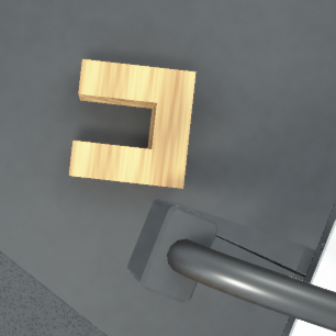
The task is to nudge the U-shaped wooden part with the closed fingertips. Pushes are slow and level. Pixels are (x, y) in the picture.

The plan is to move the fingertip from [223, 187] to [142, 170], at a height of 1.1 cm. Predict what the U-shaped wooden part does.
It slides, and turns clockwise by about 25° (seen from above).
